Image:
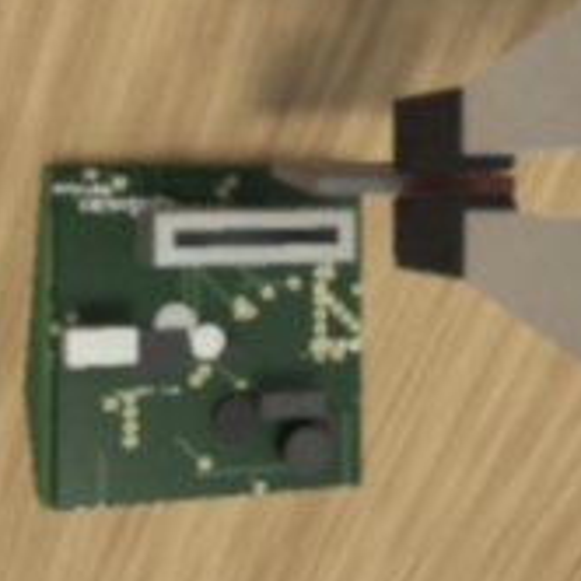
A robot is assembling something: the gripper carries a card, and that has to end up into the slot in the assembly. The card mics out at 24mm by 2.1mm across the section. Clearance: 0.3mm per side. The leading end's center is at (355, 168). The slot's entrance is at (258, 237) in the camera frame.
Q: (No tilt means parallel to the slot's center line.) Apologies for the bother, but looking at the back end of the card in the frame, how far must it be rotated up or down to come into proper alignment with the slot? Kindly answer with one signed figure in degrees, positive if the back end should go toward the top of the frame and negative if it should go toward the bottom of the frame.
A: +4°

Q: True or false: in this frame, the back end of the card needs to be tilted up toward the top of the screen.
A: True

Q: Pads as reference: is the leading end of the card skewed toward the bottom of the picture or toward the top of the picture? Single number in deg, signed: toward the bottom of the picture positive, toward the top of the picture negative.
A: -4

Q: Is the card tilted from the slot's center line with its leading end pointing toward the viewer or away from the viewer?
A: away

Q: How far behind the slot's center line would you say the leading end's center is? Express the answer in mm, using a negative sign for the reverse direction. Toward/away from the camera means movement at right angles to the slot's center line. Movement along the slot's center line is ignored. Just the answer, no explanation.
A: 11.7

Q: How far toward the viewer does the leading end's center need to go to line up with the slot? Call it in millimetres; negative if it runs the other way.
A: 11.7

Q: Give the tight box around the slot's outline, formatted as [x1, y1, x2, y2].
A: [172, 226, 340, 248]

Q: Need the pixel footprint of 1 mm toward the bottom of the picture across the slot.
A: 7.1

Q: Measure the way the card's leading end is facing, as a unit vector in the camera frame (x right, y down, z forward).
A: [-0.20, -0.06, 0.98]

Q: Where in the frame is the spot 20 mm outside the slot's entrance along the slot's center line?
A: (301, 244)

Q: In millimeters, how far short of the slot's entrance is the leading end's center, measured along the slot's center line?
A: 5.9 mm

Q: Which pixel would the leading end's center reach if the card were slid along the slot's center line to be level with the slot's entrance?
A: (341, 168)

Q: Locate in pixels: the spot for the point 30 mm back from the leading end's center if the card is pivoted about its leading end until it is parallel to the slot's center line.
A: (442, 167)
